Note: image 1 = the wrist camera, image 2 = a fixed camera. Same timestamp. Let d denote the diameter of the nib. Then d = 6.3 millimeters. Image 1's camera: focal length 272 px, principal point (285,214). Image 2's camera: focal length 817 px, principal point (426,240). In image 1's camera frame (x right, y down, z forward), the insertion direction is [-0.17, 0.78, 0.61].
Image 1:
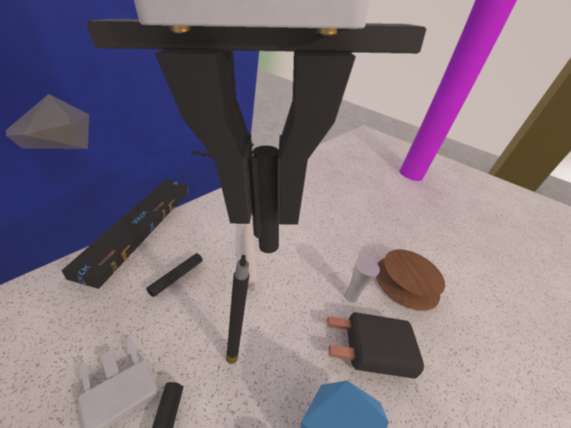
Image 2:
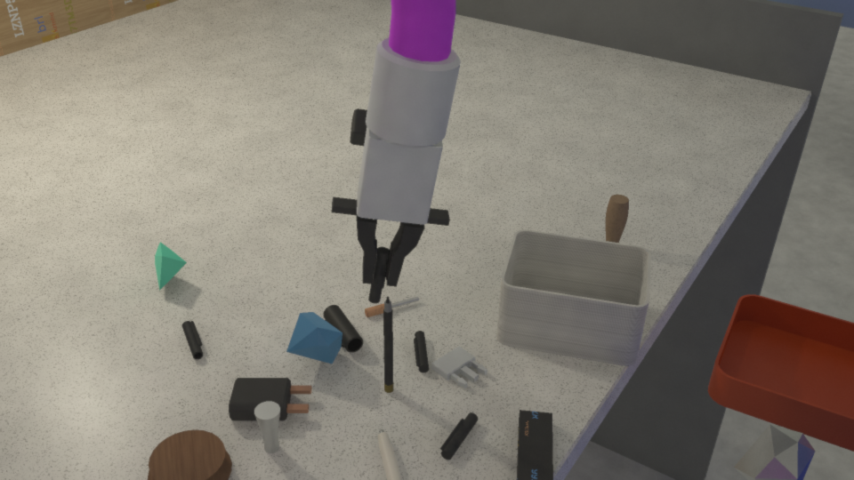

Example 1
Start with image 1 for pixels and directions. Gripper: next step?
Swing the held cap's upper end 9° right, pivoting on its leading end. Shift the held cap 10.7 mm left and 6.2 mm towards the camera. Then push it straight on.
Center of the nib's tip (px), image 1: (243,256)
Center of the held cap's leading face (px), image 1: (268,246)
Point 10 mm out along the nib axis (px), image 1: (245,240)
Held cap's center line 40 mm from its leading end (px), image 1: (266,169)
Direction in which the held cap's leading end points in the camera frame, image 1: [-0.01, 0.79, 0.61]
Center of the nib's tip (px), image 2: (387,297)
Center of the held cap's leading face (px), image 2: (374,300)
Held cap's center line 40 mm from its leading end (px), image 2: (381,258)
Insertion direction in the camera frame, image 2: [-0.02, 0.84, 0.55]
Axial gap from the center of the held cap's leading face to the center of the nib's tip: 2.0 mm
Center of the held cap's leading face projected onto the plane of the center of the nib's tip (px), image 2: (374,302)
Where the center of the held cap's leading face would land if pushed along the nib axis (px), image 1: (268,249)

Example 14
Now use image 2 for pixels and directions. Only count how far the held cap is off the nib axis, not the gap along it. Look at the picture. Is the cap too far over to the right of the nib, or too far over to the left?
left

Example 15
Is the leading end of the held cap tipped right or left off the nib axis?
Left
